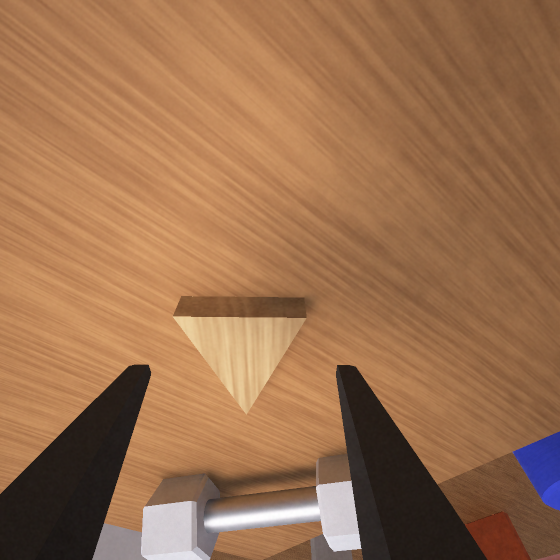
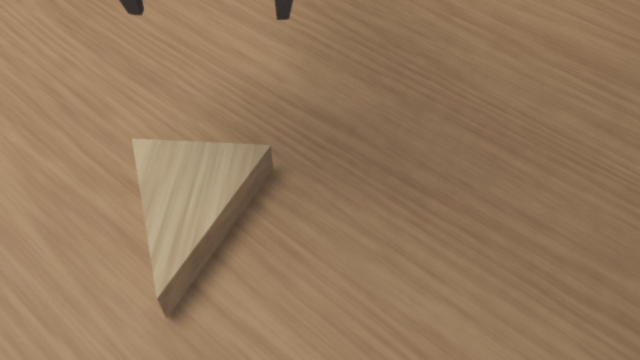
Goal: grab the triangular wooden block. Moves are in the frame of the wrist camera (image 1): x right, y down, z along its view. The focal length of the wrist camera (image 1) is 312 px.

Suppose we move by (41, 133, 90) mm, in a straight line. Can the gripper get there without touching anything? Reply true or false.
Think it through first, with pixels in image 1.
Path of the gripper's tip: (243, 368) to (327, 544)
Height above the table: 72 mm to 72 mm
Nothing is in the way.
Answer: true
